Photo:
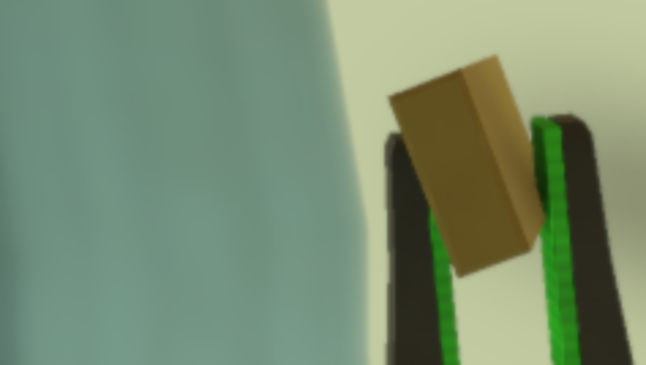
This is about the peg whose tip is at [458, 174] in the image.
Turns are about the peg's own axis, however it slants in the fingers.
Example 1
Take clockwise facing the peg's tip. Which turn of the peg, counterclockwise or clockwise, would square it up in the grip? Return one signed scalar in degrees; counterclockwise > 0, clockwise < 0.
-15
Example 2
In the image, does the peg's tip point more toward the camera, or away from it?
toward
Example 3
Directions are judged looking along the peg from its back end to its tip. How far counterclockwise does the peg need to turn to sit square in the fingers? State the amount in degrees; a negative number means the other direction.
15
